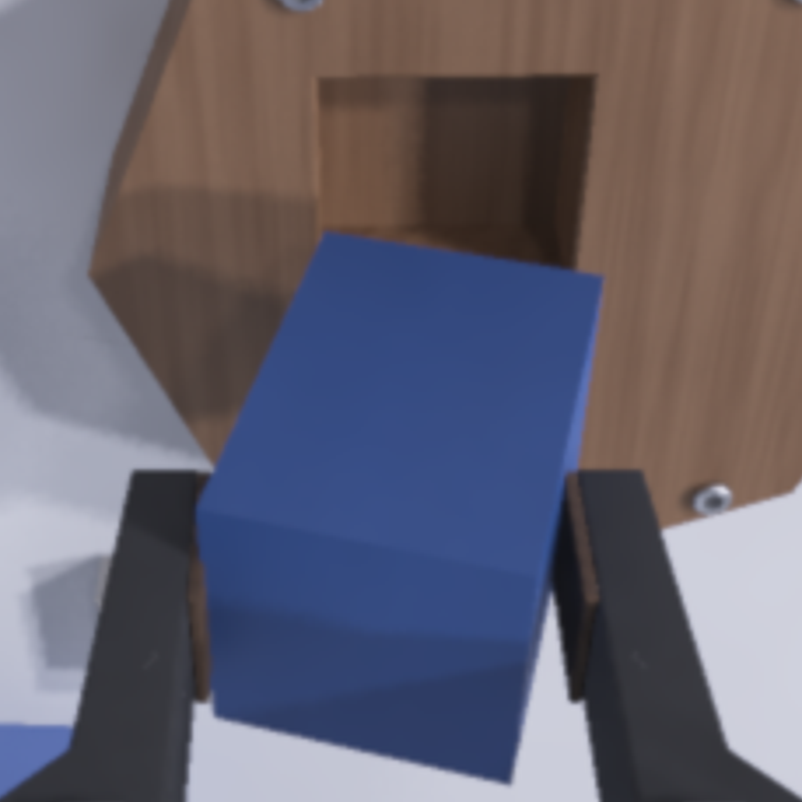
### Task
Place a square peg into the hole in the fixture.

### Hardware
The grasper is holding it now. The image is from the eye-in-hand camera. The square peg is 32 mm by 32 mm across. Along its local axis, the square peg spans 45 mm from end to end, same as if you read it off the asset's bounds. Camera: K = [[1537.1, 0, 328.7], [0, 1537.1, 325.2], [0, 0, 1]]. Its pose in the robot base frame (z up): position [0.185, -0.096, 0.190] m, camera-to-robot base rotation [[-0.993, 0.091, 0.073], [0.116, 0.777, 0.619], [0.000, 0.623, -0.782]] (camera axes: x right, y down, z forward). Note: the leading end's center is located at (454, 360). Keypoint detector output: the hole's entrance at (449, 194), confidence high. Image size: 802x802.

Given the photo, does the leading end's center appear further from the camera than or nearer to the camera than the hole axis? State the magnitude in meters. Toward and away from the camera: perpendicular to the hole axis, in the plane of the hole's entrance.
0.0103 m further
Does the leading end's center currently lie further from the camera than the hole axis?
yes
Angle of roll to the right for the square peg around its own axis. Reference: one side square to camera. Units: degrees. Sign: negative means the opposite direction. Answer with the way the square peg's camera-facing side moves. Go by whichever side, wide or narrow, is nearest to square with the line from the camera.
-10
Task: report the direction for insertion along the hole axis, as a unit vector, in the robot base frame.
[0.00, 0.00, -1.00]
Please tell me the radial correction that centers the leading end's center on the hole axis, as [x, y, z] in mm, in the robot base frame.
[-1.3, -10.3, 0.0]
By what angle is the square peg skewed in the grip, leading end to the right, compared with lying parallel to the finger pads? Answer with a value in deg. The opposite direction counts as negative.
15
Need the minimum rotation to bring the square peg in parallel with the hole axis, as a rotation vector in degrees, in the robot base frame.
[-1, -15, 0]
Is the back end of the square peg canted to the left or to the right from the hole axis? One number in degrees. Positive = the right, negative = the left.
-15
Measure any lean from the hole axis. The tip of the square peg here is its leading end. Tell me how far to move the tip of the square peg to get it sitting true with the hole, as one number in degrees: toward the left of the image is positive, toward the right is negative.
15°
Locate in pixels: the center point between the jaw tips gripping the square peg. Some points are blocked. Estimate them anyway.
(385, 522)
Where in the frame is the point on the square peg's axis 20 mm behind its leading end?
(417, 476)
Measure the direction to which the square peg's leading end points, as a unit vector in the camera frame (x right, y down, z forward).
[0.26, -0.62, 0.74]
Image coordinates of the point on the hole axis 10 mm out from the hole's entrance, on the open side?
(454, 241)
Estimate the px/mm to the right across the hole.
8.0
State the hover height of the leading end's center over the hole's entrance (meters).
0.0200
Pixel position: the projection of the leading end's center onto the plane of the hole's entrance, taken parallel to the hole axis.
(444, 261)
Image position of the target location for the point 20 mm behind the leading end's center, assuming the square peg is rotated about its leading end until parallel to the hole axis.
(466, 478)
